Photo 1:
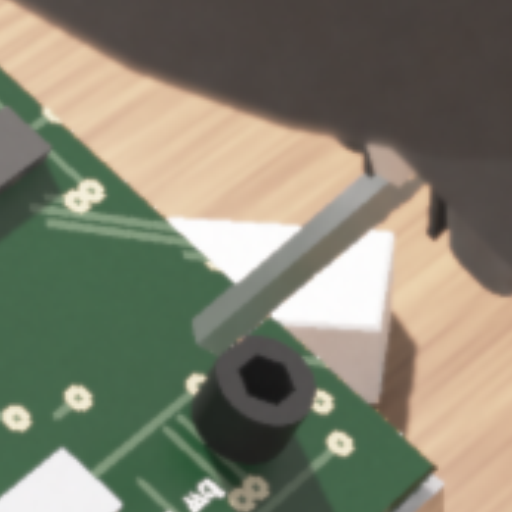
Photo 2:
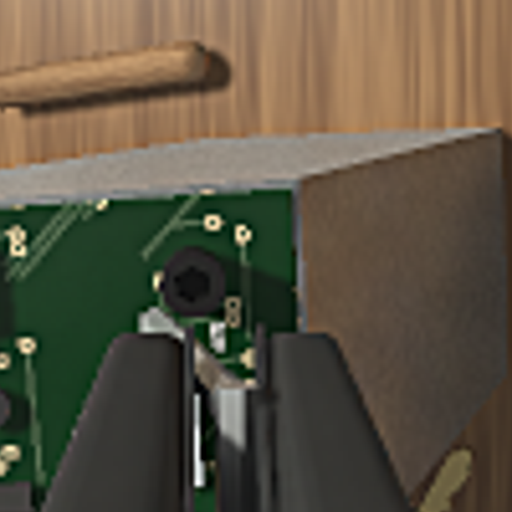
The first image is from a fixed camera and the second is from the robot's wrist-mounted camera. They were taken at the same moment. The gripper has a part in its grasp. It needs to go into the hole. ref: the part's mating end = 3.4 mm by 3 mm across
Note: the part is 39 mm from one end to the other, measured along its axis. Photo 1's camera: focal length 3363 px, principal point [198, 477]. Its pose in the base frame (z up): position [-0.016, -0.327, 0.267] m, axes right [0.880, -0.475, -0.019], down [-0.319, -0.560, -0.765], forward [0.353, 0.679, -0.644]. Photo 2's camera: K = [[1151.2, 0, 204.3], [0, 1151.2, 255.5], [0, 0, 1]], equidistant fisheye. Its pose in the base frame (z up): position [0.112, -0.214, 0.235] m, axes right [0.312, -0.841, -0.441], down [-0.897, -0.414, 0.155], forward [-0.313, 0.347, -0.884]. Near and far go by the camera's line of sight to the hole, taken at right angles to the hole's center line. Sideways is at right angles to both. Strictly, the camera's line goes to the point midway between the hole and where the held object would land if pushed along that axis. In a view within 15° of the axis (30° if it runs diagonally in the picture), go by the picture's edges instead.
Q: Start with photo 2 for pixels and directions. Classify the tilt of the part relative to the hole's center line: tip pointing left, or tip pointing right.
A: Left
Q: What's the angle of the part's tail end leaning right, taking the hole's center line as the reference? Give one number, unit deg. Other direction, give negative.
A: 11.5
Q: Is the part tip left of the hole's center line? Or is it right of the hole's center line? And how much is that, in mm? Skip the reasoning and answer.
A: Left, 3.9 mm
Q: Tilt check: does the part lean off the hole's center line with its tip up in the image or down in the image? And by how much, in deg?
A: Down, 1.4°
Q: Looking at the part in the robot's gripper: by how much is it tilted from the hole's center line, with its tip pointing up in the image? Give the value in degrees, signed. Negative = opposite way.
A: -1.4
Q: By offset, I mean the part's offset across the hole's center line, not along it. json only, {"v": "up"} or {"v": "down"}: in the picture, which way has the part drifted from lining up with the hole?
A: {"v": "down"}
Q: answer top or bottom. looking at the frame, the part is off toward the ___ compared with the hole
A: bottom
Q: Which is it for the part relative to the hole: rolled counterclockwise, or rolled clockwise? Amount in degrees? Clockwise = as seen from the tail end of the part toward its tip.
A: Clockwise, 3.8°
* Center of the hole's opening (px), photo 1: [266, 379]
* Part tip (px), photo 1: [211, 334]
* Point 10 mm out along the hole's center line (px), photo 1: [320, 297]
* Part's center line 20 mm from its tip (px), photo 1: [369, 201]
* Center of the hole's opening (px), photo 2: [192, 285]
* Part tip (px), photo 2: [155, 322]
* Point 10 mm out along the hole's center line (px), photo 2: [191, 301]
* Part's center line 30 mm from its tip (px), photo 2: [215, 385]
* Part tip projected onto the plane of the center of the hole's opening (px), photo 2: [156, 316]
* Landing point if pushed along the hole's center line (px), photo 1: [194, 362]
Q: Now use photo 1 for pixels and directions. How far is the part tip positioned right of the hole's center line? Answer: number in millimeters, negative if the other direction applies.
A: -4.7
